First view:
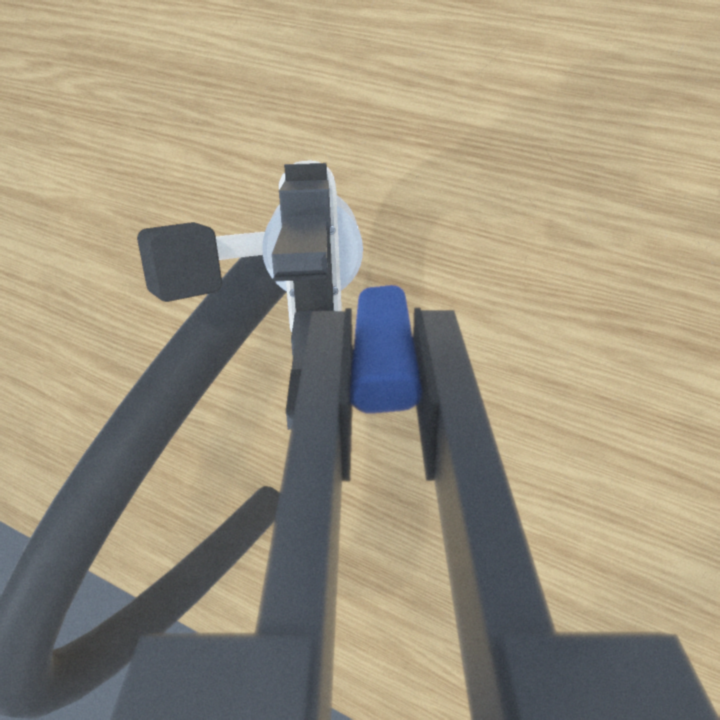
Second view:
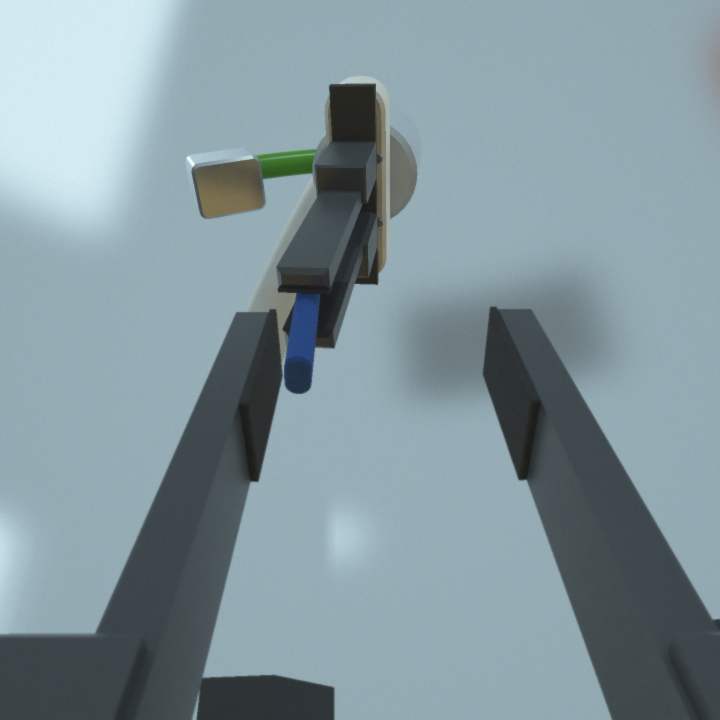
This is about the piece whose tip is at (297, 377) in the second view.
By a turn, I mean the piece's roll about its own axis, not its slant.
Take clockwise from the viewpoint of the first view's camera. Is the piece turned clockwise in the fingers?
No
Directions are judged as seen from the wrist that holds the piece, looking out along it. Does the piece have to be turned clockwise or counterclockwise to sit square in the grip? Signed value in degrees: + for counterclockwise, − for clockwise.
-5
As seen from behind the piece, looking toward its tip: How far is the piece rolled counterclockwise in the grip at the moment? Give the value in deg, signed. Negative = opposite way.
5
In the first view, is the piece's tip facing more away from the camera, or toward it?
Away
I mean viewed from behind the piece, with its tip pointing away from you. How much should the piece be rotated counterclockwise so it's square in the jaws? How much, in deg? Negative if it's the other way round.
-5
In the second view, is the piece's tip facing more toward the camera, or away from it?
Toward
